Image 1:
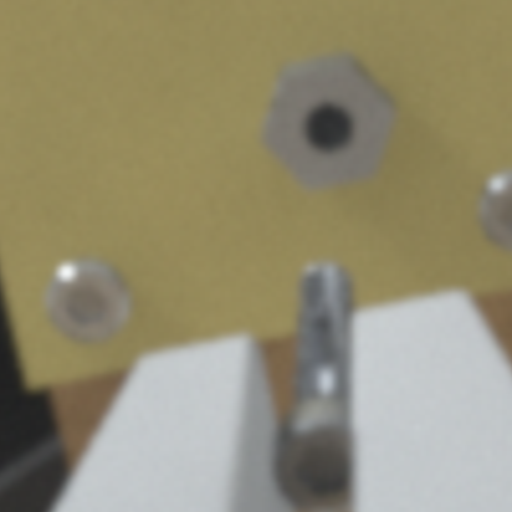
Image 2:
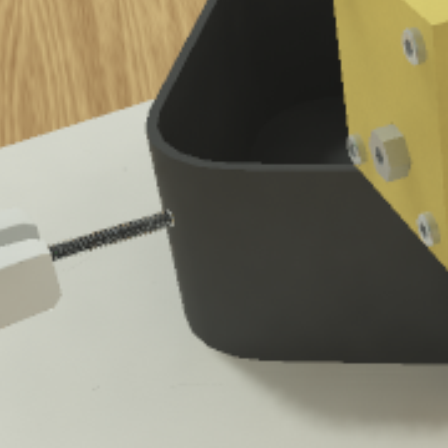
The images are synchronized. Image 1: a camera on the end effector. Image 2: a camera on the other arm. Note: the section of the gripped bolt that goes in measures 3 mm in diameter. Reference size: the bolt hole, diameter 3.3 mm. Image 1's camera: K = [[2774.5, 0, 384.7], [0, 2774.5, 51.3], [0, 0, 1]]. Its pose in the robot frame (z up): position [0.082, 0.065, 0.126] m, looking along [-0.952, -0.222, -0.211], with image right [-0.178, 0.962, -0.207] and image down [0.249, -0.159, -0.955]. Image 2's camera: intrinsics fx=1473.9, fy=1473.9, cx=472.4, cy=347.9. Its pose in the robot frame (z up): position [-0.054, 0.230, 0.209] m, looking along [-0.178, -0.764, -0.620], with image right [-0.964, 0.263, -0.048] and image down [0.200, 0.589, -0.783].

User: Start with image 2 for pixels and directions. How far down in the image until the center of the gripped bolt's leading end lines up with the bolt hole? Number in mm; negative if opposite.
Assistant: +0.1
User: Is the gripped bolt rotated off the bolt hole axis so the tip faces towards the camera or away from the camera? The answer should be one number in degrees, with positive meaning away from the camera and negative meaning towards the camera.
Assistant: 0
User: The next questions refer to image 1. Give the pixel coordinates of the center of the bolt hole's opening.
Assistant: (328, 127)
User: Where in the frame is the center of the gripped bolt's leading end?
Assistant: (326, 287)
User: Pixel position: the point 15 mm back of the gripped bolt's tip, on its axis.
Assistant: (326, 380)
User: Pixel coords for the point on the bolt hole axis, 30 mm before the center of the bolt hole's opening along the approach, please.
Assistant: (328, 257)
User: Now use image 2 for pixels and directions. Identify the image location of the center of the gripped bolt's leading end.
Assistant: (171, 217)
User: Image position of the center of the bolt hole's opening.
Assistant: (379, 156)
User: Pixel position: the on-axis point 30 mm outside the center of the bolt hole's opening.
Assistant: (206, 207)
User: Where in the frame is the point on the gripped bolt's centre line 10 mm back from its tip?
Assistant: (110, 236)
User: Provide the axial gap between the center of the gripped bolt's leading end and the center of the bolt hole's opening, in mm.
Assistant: 35.8
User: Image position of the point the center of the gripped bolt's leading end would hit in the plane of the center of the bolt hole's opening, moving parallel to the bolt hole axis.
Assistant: (379, 155)
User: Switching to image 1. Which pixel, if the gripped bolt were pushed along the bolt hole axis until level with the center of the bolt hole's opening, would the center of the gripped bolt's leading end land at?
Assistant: (327, 127)
